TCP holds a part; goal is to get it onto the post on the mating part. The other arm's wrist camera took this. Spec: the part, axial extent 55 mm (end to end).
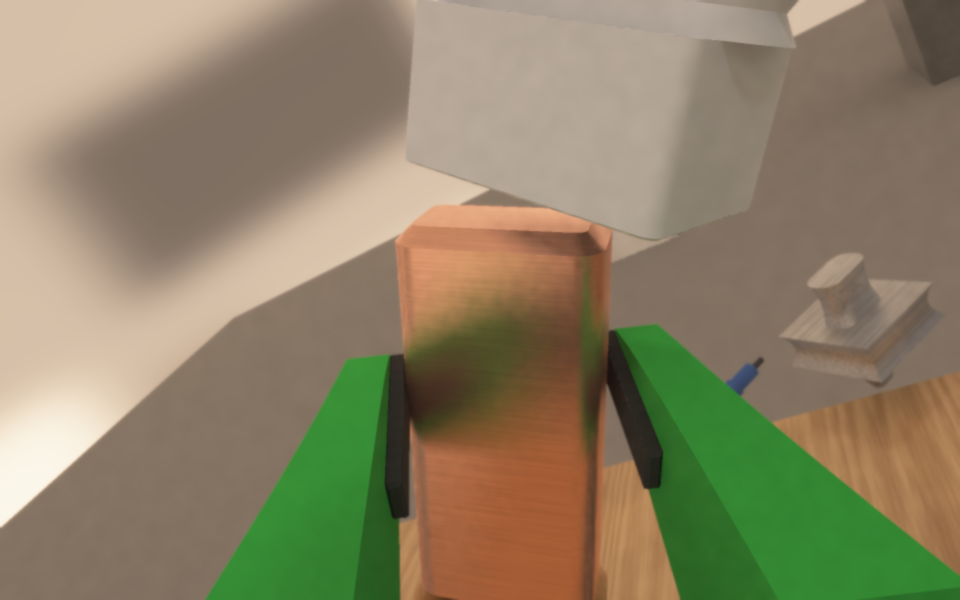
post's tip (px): (504, 217)
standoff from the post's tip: 3.8 mm
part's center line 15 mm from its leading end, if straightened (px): (575, 42)

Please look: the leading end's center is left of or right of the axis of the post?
right

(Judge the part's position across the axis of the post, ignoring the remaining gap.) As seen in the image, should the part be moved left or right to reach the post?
Left
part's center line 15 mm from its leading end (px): (596, 43)

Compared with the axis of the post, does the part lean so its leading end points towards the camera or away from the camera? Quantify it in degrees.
away, 1°

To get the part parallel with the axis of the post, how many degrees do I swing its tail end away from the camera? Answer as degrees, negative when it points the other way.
1

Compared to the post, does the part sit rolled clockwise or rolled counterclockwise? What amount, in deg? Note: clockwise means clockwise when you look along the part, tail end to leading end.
clockwise, 26°

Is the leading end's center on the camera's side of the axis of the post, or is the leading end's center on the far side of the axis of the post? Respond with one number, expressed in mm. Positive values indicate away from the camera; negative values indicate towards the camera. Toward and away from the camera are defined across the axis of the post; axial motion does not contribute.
-0.1
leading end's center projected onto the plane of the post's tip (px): (572, 217)

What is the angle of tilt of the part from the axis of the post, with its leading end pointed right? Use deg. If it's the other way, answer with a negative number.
-8

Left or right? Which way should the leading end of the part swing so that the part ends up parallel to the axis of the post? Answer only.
right
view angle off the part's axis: 77°
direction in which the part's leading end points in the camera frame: [-0.11, 0.91, 0.39]
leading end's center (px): (572, 184)
